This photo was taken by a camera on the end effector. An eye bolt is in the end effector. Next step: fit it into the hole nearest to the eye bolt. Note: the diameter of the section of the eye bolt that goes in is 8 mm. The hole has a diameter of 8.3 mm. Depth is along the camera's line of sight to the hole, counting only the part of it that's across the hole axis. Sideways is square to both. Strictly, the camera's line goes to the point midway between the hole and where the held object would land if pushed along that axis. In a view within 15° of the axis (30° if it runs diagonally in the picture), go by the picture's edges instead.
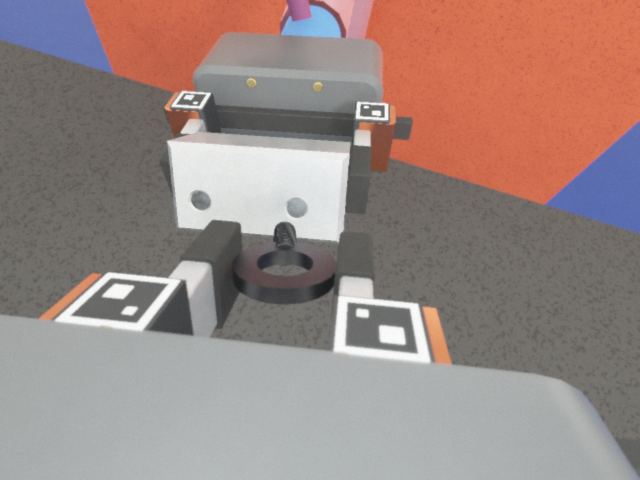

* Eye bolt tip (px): x=284, y=231
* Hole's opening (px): x=296, y=209
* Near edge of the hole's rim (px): x=300, y=200
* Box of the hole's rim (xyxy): [286, 199, 306, 218]
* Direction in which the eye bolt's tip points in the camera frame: [-0.09, -0.39, 0.92]
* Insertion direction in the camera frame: [0.09, -0.38, 0.92]
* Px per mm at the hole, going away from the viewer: 2.3
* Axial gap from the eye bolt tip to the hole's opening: 20.2 mm
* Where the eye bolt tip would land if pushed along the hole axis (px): x=293, y=213
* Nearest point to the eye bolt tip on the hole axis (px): x=287, y=226
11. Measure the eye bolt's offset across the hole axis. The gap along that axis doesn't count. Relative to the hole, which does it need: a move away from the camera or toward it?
toward
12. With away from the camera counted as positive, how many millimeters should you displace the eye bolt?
-2.0 mm
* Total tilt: 10.5 degrees
